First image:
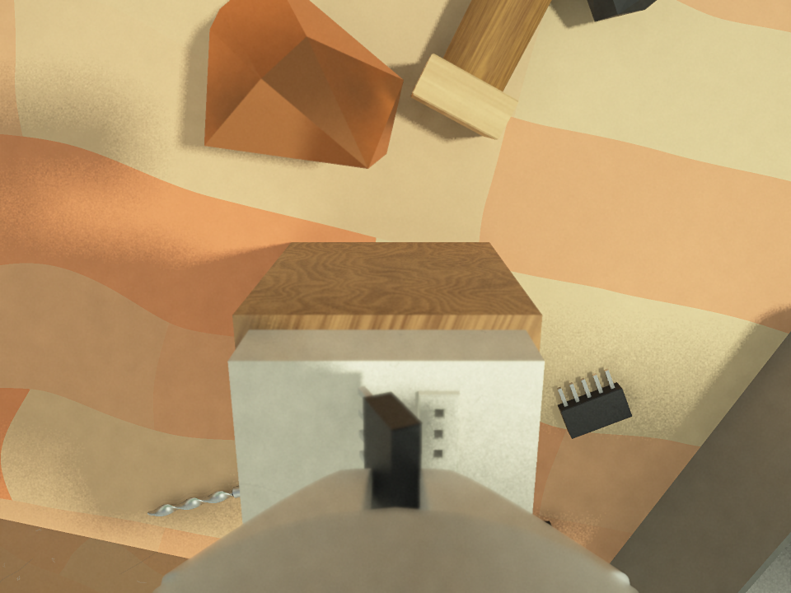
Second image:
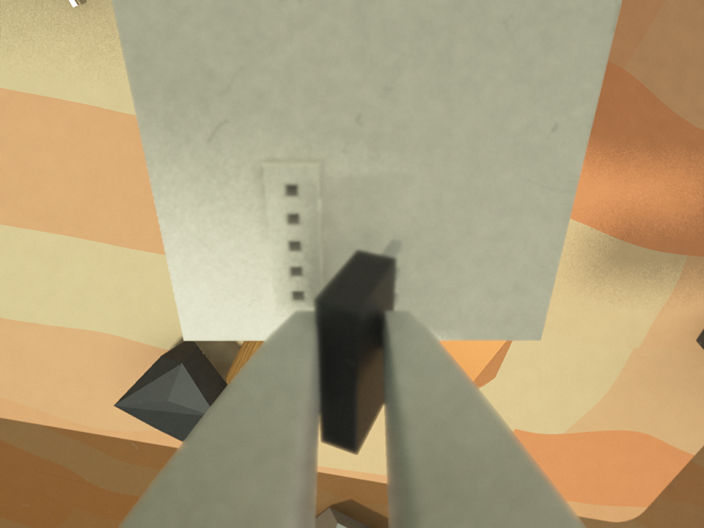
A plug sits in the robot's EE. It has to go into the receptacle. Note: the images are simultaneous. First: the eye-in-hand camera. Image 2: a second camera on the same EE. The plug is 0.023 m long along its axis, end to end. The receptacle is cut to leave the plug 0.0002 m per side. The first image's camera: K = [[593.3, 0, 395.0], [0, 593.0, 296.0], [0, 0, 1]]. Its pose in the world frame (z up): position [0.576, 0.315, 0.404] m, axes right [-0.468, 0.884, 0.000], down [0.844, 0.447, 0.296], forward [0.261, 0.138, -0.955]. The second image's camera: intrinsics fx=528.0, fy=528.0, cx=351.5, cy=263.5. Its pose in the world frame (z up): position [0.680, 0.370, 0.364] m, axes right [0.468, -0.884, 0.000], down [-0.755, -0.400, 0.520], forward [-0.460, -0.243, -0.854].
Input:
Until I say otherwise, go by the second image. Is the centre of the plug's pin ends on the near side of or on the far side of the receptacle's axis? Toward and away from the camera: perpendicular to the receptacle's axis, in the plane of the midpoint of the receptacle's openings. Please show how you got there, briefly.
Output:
The second image: leading end at [394, 296], receptacle at [294, 247]
The first image: leading end at [362, 432], receptacle at [438, 454]
Let g be the gap along the axis, d the offset away from the second image's camera, and s the offset to the right in the second image
s ≈ 17.0 mm
In the second image it looks 5.1 mm out along the axis: 0.5 g + 0.85 d - 0.16 s = 5.1
In the first image it looks -6.3 mm out along the axis: 0.53 g - 0.83 d - 0.13 s = -6.3
Solving: g = 3.5 mm, d = 7.2 mm
Final answer: Far side
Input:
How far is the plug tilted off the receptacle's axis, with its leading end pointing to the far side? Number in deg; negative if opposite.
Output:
-1
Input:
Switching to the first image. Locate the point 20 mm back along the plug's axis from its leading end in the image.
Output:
[400, 482]
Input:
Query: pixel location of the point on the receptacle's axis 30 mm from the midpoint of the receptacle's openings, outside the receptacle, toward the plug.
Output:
[449, 547]
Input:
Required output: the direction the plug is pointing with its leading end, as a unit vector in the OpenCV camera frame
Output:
[-0.40, -0.27, 0.88]
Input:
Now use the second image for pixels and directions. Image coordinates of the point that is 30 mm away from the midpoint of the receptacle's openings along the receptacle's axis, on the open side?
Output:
[271, 370]
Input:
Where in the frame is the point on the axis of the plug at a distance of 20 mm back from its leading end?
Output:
[345, 371]
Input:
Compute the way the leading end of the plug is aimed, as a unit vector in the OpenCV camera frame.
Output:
[0.40, -0.48, 0.78]
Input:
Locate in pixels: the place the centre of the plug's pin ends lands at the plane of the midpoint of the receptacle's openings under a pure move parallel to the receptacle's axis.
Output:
[392, 284]
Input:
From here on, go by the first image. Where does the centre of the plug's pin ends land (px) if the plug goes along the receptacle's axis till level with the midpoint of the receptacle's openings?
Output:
[363, 424]
